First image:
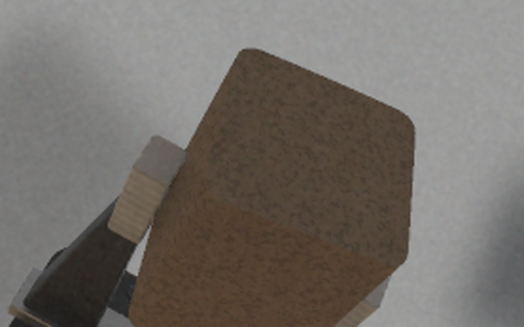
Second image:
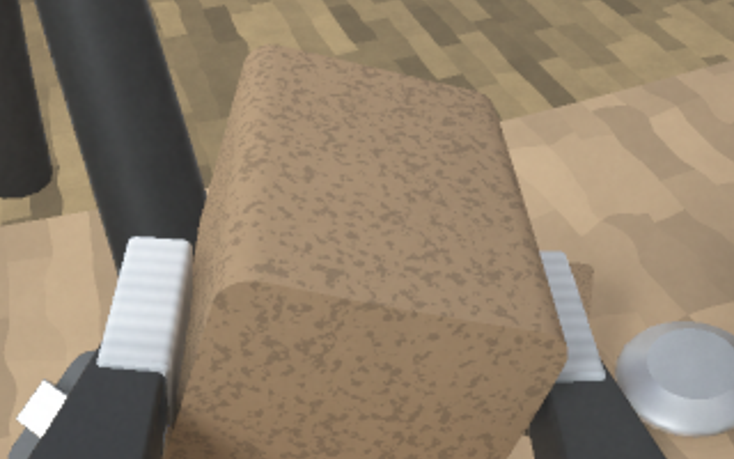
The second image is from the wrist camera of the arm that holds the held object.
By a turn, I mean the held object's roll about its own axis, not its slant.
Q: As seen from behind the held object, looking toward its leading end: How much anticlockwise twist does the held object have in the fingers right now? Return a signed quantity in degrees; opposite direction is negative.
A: -12
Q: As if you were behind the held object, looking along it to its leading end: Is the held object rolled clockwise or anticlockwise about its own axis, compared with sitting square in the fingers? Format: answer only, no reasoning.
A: clockwise
